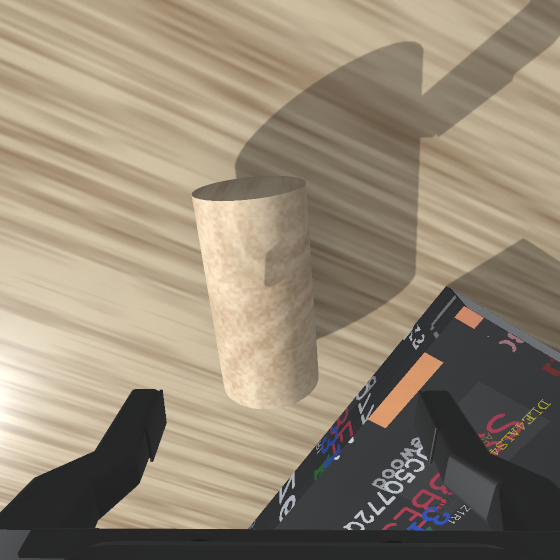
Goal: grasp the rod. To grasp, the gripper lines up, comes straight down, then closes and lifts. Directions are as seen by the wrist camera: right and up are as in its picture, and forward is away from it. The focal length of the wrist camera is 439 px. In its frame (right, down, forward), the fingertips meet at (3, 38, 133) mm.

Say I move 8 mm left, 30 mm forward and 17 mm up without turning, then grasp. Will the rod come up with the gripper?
No

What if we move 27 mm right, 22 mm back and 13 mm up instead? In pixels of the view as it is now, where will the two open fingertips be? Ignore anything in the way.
(249, 381) and (549, 382)

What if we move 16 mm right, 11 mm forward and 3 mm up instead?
(222, 387) and (453, 389)

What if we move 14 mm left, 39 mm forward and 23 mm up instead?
(154, 319) and (348, 320)

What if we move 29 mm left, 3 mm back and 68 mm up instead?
(66, 179) and (322, 180)

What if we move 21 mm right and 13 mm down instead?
(232, 449) and (483, 450)

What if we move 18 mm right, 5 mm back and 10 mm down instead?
(222, 445) and (483, 446)
